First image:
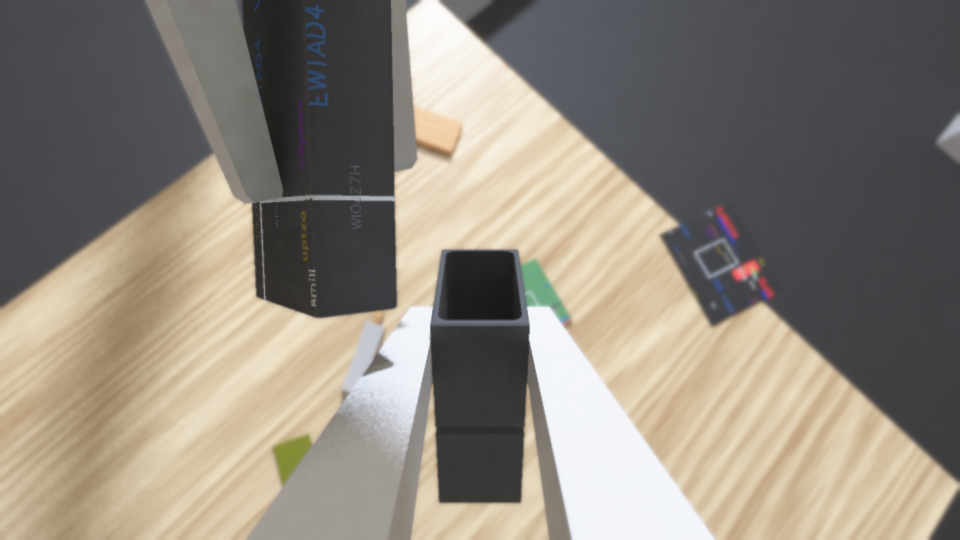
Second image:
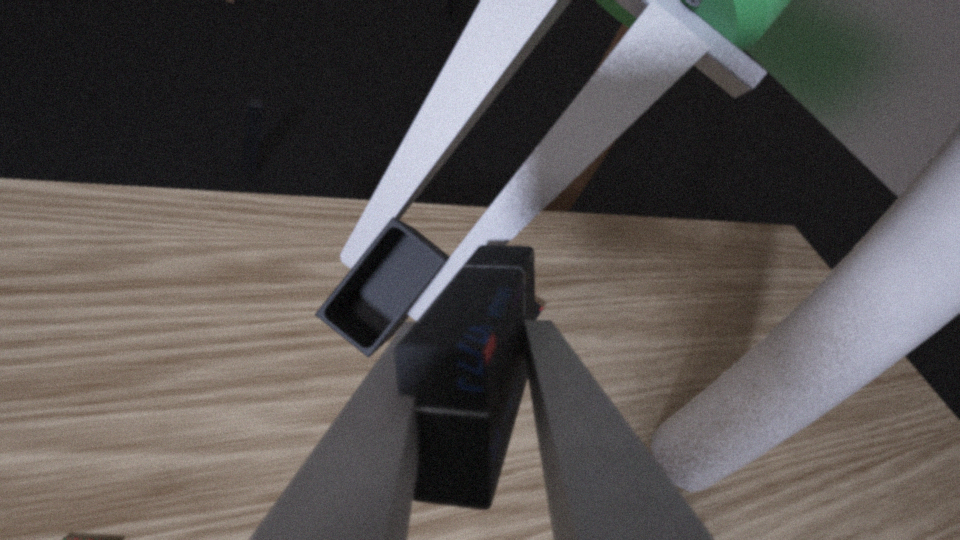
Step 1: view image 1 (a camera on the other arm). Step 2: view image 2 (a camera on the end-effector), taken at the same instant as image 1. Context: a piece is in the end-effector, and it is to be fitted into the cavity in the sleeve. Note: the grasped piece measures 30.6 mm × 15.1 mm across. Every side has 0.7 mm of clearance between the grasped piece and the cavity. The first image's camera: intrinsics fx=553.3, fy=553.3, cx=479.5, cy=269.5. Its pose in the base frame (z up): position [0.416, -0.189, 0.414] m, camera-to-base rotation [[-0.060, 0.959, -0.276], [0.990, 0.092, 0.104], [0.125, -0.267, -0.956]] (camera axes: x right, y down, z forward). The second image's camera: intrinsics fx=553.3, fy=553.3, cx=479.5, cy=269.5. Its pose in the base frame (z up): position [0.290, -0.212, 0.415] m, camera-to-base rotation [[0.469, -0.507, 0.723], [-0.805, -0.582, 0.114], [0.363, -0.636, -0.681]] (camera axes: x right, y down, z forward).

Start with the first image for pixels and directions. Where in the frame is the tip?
[322, 302]
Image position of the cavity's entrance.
[480, 281]
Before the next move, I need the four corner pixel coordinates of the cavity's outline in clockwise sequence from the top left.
[446, 250], [513, 250], [522, 320], [437, 320]
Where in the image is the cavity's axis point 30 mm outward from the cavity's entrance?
[480, 145]
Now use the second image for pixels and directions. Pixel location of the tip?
[506, 300]
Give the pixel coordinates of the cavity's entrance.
[380, 287]
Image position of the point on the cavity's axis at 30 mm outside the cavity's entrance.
[356, 294]
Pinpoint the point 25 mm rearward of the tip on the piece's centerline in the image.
[487, 340]
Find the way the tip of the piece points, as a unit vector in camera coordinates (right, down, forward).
[0.22, -0.30, 0.93]
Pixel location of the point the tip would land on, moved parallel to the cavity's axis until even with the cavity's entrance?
[505, 299]
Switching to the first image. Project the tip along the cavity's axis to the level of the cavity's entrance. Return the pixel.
[326, 329]
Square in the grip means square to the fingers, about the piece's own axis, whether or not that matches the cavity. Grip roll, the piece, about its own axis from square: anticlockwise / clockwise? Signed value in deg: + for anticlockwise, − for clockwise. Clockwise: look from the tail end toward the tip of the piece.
2
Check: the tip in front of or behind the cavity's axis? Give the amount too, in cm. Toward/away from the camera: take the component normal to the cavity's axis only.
in front, 1.47 cm
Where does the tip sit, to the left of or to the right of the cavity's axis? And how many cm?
left, 3.15 cm
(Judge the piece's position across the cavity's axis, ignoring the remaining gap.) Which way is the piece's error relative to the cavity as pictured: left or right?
Left
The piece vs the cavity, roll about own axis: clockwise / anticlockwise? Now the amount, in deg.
anticlockwise, 39 deg
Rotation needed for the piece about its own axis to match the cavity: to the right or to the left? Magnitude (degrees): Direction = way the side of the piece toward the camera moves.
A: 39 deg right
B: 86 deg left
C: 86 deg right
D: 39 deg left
D
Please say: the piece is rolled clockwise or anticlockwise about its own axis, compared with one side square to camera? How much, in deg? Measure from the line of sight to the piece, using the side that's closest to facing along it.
anticlockwise, 23 deg
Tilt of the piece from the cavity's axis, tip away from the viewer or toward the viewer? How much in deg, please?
toward, 21 deg
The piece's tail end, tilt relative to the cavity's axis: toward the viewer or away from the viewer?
away
